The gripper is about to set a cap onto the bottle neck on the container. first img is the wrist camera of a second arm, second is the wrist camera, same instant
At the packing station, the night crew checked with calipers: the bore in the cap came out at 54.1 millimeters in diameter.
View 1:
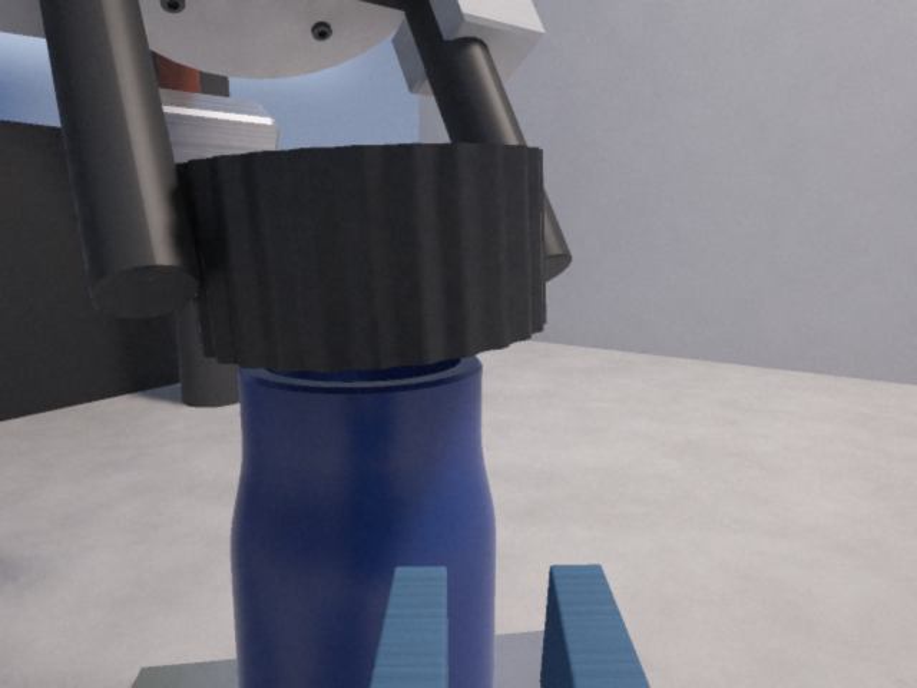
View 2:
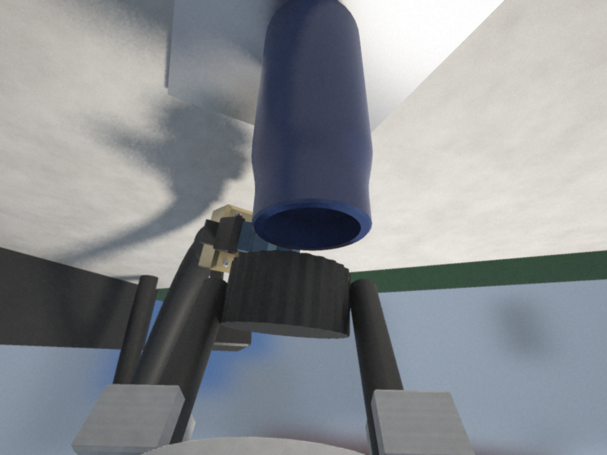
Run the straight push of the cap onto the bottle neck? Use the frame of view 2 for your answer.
Not yet. Swing the cap's rear end 4° to the right, pivoting on its leading end. Shift the cap 9 mm to the right and 25 mm nearer to the camera. Then slide it straight on.
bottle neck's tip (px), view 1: x=363, y=359
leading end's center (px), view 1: x=378, y=327
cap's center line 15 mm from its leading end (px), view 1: x=371, y=243
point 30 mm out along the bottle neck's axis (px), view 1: x=360, y=222
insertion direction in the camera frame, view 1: [-0.01, 0.98, 0.18]
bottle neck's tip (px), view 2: x=311, y=231
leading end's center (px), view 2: x=291, y=271
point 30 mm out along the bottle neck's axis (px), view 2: x=311, y=299
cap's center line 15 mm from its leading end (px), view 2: x=287, y=300
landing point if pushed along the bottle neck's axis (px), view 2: x=291, y=250
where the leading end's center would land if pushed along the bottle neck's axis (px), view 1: x=379, y=388
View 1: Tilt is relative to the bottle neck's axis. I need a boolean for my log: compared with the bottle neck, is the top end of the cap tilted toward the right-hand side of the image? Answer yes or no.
no
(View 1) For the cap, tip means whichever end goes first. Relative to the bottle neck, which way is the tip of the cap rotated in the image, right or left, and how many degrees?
Right, 4 degrees
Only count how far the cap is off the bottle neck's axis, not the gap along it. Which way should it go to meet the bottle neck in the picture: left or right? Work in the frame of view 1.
Left
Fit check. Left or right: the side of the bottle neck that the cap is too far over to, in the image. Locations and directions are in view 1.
Right
